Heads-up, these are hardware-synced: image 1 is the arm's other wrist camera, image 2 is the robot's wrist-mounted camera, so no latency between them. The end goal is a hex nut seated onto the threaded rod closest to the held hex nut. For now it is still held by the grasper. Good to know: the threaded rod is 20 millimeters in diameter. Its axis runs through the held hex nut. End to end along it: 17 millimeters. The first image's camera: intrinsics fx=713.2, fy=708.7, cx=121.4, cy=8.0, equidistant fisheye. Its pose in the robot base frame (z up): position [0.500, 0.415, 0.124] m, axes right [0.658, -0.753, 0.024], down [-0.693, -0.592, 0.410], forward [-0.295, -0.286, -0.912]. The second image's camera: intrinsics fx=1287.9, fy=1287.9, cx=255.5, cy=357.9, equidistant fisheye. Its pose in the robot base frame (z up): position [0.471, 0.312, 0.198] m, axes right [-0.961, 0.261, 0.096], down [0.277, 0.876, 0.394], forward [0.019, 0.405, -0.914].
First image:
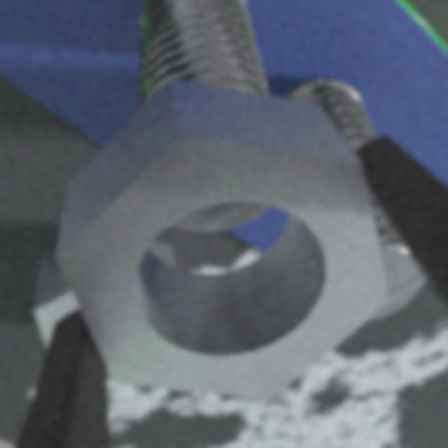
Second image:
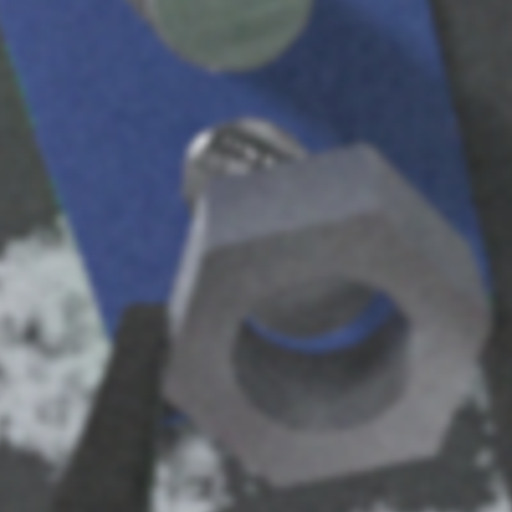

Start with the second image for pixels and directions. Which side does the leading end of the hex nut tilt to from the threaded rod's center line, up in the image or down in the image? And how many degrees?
up, 12°

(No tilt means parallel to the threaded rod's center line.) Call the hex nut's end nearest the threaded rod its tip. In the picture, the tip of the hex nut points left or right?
right

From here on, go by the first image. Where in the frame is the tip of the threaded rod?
(212, 184)

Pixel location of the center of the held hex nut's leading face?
(213, 207)

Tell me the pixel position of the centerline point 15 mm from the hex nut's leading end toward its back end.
(229, 274)

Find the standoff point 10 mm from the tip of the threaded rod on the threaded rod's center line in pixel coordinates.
(217, 239)

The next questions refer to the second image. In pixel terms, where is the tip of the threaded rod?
(308, 267)

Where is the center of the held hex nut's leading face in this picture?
(317, 278)

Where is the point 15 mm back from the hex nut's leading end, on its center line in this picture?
(324, 347)

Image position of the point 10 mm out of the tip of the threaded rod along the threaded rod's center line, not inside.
(328, 294)

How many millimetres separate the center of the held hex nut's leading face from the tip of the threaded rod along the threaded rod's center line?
4 mm

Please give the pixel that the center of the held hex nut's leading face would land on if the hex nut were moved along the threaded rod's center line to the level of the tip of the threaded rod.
(309, 267)

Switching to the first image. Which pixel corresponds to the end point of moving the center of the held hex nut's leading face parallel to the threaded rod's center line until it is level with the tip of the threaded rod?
(211, 184)

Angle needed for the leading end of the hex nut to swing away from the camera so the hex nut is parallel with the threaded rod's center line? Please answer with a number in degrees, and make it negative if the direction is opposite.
-15

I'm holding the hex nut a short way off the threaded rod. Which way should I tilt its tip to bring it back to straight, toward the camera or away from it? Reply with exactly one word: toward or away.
toward
